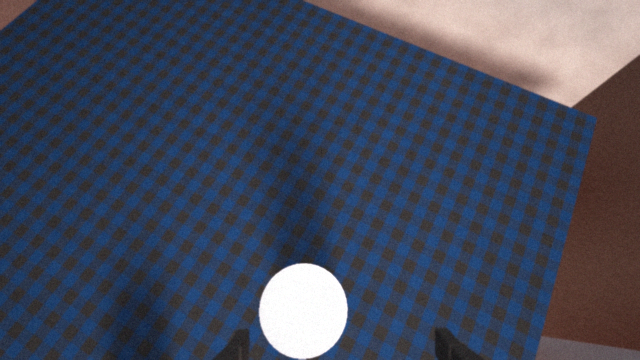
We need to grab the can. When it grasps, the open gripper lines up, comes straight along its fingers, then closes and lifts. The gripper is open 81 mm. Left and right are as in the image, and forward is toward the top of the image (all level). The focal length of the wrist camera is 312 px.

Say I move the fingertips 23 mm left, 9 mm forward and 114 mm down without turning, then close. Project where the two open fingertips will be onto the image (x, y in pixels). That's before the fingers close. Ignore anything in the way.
(251, 312) and (354, 312)

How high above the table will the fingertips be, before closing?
110 mm

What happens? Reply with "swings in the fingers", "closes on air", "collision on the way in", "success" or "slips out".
success
